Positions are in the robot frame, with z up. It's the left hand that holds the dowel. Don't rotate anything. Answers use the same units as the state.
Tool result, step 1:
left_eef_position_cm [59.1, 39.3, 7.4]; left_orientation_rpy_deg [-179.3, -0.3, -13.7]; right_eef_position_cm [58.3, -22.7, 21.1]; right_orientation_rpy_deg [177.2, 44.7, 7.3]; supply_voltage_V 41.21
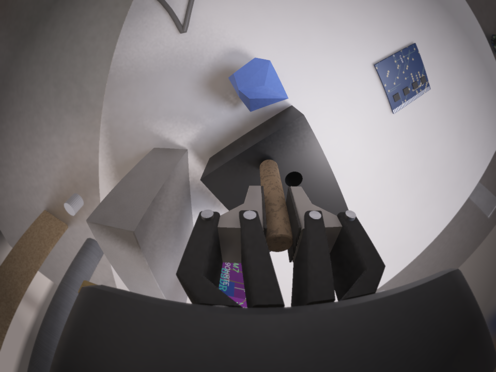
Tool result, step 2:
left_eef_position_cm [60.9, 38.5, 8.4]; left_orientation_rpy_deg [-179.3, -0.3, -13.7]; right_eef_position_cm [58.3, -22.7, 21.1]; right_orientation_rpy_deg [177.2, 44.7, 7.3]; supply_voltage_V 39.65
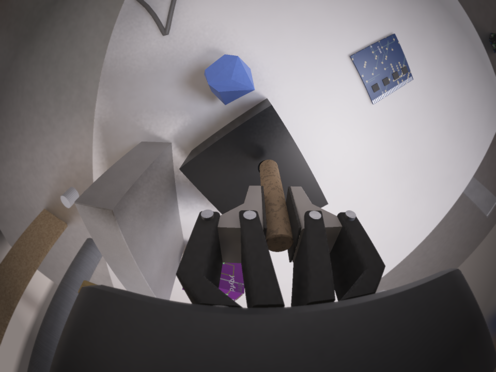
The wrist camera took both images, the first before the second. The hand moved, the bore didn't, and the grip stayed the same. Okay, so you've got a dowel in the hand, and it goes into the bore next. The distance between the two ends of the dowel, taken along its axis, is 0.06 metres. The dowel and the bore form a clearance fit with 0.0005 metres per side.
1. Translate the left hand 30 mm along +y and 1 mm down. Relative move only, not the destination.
[0.0, 3.0, -0.1]
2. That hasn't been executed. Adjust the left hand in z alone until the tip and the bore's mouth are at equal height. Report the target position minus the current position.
[0.0, 0.0, -1.3]
